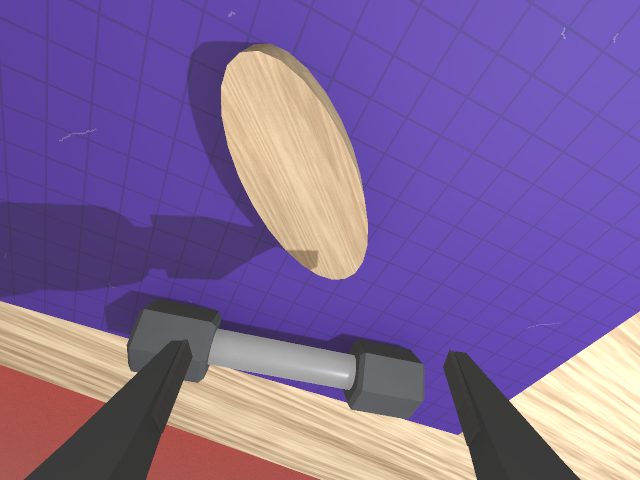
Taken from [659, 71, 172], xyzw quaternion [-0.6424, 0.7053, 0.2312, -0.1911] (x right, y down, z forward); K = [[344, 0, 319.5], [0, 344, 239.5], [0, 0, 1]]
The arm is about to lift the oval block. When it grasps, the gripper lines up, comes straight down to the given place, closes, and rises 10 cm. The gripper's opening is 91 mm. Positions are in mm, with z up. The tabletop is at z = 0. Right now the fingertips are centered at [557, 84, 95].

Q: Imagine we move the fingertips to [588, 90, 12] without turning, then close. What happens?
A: It's held firmly, and lifts cleanly.
